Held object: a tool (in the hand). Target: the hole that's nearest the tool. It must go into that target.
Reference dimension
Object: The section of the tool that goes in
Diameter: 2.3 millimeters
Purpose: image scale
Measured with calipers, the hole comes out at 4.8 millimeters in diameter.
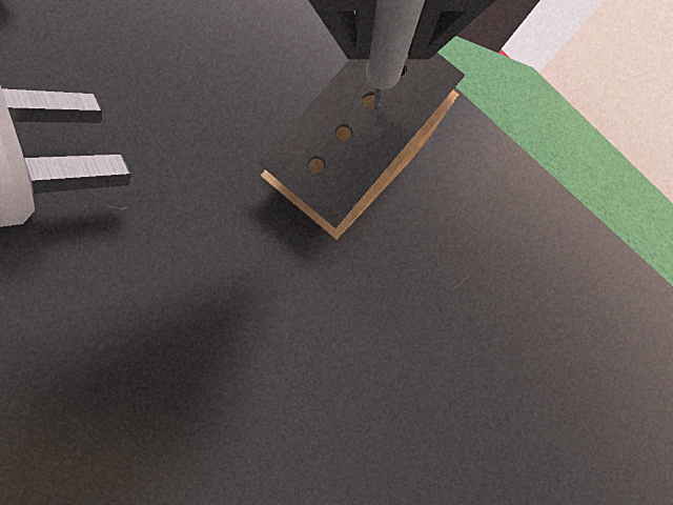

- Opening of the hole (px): [371, 100]
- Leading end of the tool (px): [375, 108]
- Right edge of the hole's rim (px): [378, 102]
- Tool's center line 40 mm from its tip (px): [394, 23]
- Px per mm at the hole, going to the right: 3.3
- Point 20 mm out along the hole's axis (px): [377, 65]
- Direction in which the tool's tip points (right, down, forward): [0.00, 0.05, 1.00]
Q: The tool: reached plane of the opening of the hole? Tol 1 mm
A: Yes
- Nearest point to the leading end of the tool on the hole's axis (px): [371, 100]
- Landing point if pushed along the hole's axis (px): [375, 109]
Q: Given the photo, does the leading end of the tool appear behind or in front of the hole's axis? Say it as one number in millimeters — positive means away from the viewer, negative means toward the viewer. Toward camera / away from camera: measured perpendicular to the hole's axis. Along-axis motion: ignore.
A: -2.4
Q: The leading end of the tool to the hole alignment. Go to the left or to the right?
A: Left
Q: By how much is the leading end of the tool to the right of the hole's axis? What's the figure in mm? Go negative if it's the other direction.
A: 1.8
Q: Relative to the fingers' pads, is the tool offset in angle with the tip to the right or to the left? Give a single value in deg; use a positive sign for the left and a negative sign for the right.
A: 0
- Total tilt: 0 degrees
